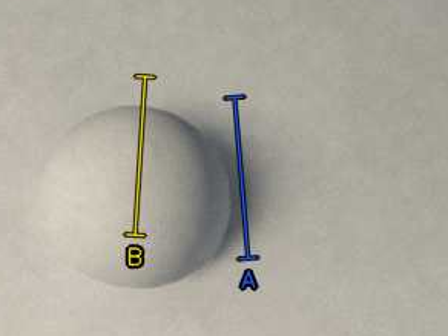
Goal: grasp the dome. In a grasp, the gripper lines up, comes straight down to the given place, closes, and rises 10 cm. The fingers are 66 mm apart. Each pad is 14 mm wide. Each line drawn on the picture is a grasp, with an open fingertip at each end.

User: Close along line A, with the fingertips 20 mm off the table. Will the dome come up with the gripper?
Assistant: No.
